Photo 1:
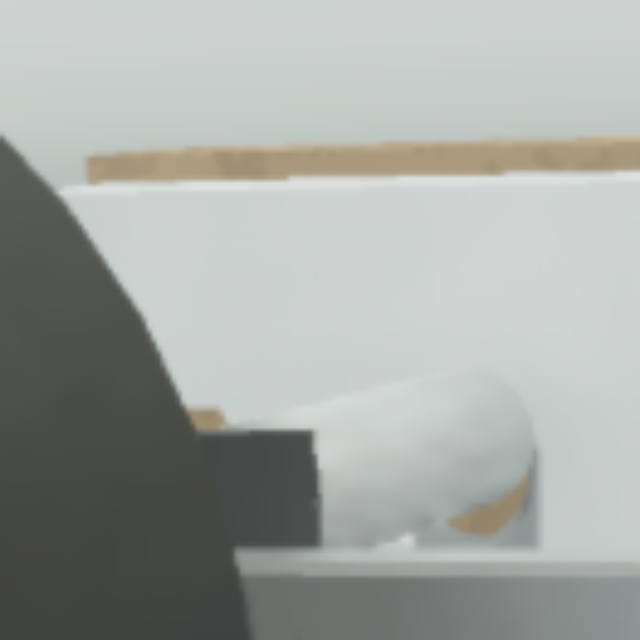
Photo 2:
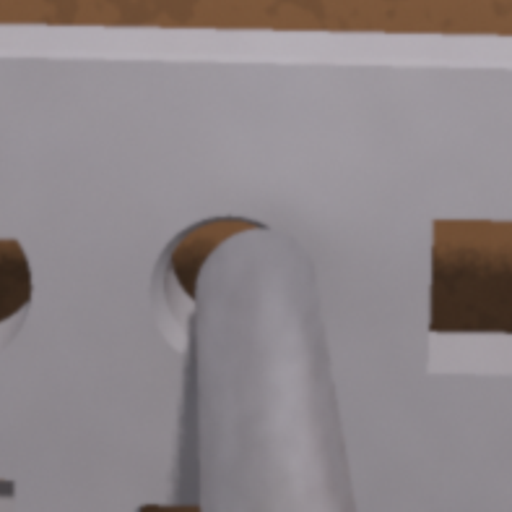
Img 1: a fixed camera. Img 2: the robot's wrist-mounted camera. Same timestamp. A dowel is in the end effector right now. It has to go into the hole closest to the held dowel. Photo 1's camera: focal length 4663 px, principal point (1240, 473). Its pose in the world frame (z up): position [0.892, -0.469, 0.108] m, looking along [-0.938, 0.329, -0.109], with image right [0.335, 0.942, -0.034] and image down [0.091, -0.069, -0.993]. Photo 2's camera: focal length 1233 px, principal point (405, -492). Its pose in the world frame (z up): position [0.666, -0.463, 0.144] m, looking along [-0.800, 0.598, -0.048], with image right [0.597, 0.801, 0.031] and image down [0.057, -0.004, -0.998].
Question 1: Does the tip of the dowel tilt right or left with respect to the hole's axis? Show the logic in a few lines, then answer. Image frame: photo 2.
Tip at (255, 287)
10 mm back along its center line: (265, 381)
If it were straight, that would be at (240, 384)
The difference has a component of 23.5 px right
At about 14.26 px/mm, that's 23.5 / 14.26 = 1.6 mm
Its rear end leans asin(1.6 / 10) = 9° that way, so its tip points left
So: left
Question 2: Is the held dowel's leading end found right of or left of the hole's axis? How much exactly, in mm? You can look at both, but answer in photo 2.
right, 2.1 mm
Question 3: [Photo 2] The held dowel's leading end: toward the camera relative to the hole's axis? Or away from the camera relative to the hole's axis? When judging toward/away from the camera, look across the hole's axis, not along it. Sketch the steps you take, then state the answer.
Photo 2: tip at (255, 287), hole at (227, 292)
Photo 1: tip at (465, 437), hole at (449, 466)
Let g be the gap along the axis, d the offset away from photo 2's camera, and s the offset to the right in photo 2
s ≈ 2.1 mm
In photo 2 it looks -0.6 mm out along the axis: 0.58 g + 0.81 d - 0.01 s = -0.6
In photo 1 it looks -1.6 mm across the axis (down is positive): 0.93 d + 0.36 s = -1.6
Solving: g = 2.5 mm, d = -2.5 mm
So: toward
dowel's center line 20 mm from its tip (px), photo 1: (375, 466)
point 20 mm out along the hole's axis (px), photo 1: (309, 502)
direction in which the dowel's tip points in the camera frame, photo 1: [0.11, -0.10, 0.99]
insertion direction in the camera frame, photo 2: [-0.02, -0.05, 1.00]
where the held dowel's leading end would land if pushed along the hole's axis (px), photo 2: (259, 266)
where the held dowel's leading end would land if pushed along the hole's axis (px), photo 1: (481, 433)
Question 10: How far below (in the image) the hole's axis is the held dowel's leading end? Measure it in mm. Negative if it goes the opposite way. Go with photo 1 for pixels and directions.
-1.6
